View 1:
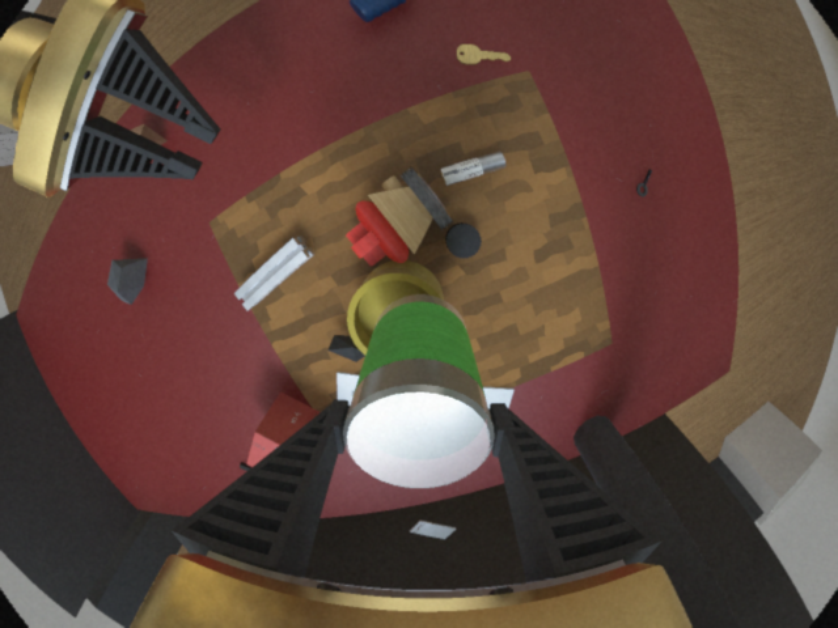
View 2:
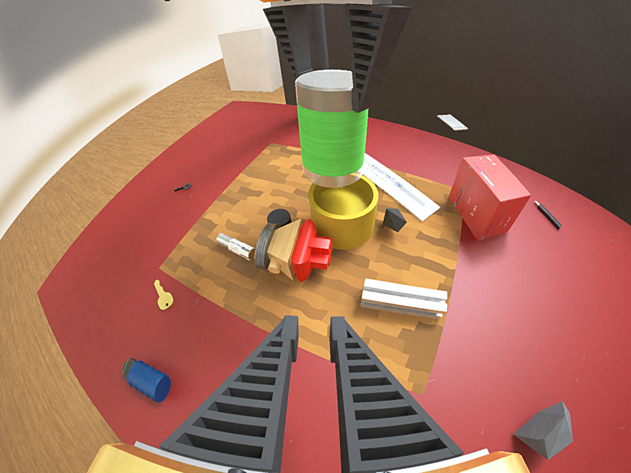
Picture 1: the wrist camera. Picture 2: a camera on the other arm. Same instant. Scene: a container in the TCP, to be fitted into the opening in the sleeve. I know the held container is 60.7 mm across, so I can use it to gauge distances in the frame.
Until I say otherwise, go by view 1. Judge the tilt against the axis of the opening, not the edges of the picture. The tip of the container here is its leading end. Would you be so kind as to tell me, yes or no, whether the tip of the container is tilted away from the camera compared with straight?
No
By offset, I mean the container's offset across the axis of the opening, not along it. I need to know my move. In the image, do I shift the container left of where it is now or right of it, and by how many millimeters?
Left of it, 17 mm
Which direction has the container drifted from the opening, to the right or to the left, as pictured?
It has drifted to the right.
